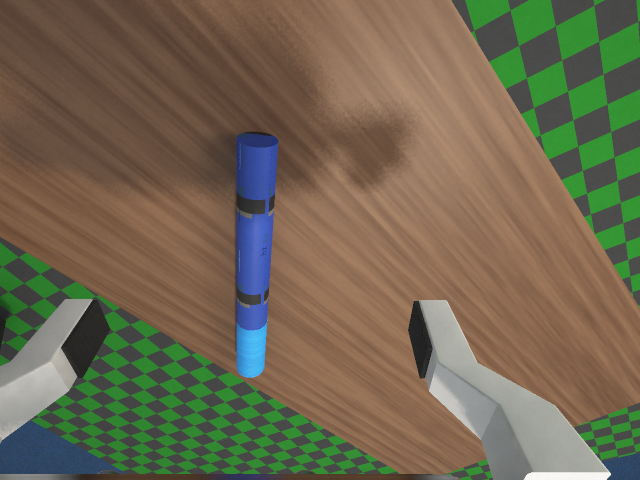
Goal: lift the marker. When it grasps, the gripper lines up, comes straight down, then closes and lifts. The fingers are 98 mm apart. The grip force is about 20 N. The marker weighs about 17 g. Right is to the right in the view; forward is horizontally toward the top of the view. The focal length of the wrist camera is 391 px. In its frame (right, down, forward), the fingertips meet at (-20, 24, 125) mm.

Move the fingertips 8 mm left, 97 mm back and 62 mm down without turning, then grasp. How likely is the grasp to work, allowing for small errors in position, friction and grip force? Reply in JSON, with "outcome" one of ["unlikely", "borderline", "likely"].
{"outcome": "likely"}

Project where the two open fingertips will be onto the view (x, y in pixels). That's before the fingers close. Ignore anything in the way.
(189, 353) and (354, 353)

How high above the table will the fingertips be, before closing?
4 mm
